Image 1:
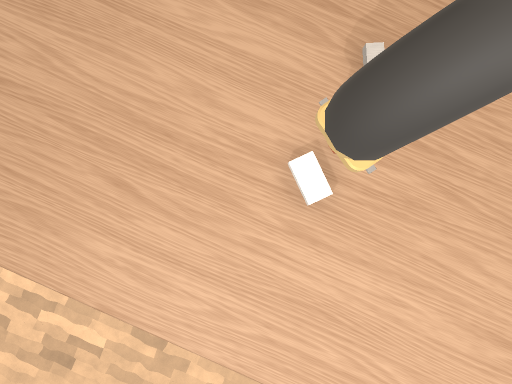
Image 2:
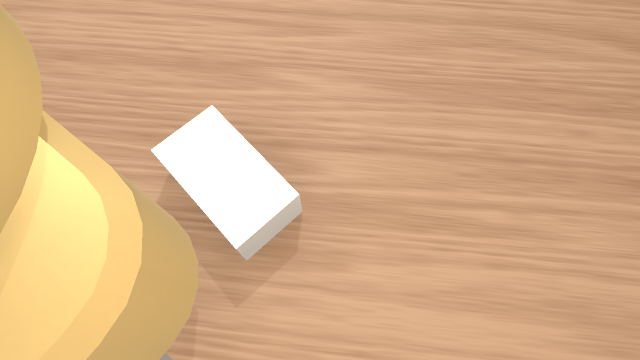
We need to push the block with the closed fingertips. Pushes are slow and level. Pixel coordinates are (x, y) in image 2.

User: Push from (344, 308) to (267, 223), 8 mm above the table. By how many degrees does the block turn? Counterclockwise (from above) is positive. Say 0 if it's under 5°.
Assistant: 0
